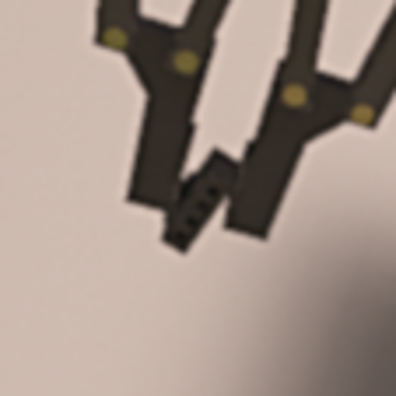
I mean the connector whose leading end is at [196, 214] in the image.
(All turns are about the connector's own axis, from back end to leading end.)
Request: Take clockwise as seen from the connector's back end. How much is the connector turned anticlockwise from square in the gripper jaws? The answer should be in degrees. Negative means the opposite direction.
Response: 17
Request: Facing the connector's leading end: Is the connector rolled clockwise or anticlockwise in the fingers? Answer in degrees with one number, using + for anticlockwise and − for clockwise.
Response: -17
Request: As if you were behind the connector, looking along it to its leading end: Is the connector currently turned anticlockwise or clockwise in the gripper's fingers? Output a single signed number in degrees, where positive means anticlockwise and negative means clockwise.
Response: 17
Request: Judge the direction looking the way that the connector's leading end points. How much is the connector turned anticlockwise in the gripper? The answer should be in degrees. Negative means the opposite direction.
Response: 17
